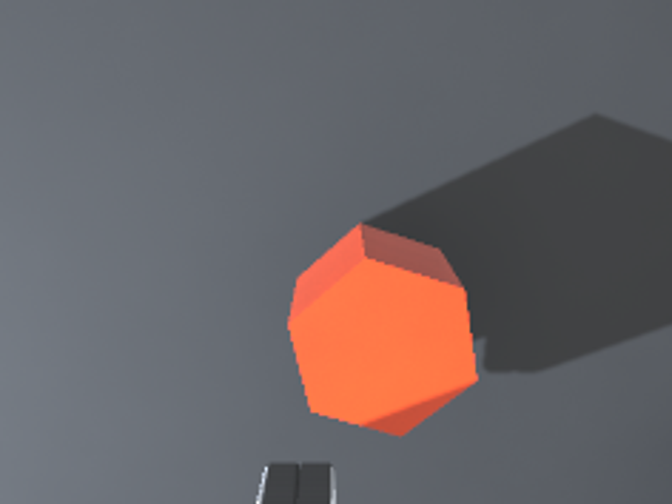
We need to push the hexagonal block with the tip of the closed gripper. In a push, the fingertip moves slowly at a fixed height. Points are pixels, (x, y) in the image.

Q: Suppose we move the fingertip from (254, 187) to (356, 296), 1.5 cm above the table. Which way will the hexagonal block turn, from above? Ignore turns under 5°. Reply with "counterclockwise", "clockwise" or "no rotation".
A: no rotation
